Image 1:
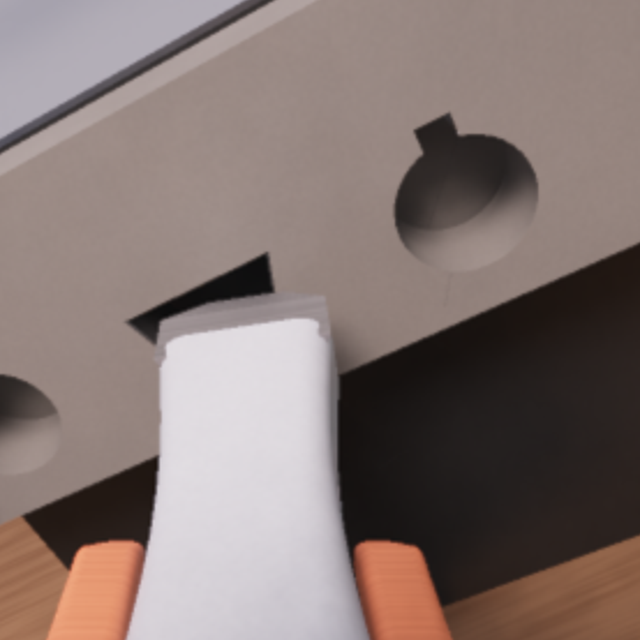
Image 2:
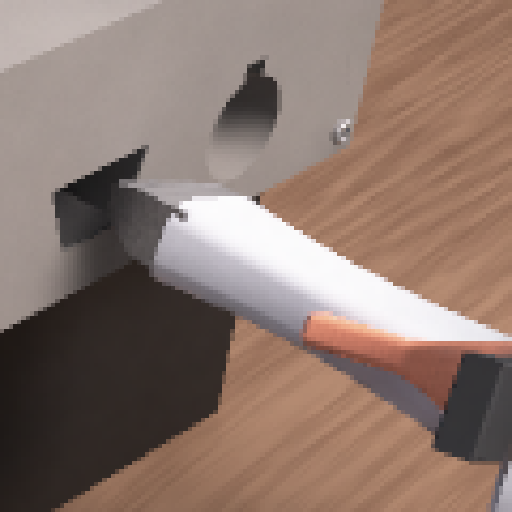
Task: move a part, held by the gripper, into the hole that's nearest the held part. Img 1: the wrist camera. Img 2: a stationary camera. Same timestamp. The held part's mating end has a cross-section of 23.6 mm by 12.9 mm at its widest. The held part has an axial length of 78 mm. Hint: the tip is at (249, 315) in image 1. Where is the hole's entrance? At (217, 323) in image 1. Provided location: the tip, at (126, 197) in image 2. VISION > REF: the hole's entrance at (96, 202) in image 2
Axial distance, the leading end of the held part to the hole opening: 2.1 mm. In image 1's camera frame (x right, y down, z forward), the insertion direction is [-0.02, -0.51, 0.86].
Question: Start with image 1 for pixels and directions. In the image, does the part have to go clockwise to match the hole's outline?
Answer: No.
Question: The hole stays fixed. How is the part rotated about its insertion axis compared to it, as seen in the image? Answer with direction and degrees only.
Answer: clockwise 18 degrees
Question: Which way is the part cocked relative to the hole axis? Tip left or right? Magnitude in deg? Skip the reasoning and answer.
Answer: 1° right
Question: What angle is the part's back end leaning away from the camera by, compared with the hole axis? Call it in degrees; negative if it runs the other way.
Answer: 1
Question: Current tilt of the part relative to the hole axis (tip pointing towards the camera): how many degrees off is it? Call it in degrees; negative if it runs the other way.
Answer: 1
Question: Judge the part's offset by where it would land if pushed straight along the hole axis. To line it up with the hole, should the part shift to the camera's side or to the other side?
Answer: the other side
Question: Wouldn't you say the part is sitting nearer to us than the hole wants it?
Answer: Yes
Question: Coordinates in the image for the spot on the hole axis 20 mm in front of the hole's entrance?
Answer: (214, 390)
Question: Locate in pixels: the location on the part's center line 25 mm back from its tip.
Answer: (249, 406)
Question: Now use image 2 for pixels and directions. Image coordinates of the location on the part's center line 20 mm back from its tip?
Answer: (212, 244)
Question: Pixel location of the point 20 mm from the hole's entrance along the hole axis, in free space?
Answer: (184, 248)
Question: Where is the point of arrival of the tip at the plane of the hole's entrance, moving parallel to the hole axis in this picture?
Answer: (117, 193)
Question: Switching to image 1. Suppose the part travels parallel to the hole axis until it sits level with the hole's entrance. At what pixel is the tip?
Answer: (249, 309)
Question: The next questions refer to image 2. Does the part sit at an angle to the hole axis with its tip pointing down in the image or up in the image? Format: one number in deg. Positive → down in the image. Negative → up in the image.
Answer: -1
